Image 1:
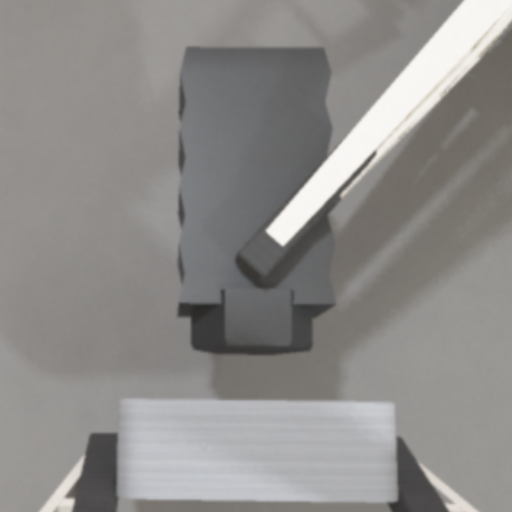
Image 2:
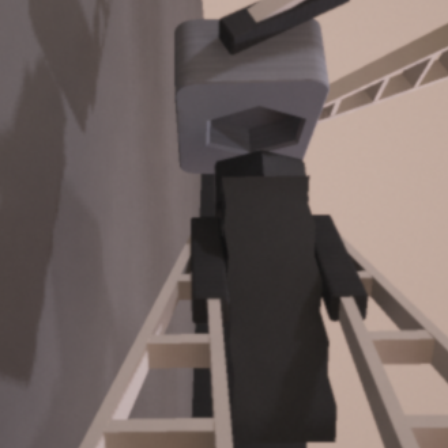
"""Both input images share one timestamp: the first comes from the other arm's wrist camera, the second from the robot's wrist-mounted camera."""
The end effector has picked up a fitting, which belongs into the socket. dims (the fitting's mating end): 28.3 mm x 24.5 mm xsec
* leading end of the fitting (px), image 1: [251, 350]
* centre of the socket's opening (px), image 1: [252, 401]
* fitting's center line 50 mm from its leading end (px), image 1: [250, 143]
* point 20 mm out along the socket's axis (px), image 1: [251, 315]
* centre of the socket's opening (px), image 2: [254, 133]
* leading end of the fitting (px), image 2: [257, 170]
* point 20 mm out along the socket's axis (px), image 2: [259, 197]
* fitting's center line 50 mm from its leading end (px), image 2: [271, 356]
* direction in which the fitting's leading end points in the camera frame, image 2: [-0.01, -0.89, 0.45]
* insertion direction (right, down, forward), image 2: [-0.01, -0.89, 0.45]
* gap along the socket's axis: 11.8 mm
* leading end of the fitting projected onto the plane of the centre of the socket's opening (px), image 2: [254, 133]
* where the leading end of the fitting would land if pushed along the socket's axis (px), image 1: [252, 401]
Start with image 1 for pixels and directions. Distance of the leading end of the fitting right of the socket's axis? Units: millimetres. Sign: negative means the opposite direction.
0.0
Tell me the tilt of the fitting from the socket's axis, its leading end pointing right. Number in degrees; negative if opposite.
0
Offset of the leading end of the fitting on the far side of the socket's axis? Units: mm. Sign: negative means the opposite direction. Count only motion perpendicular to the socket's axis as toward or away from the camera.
0.0
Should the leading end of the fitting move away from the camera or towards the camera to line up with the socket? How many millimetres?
0.0 mm
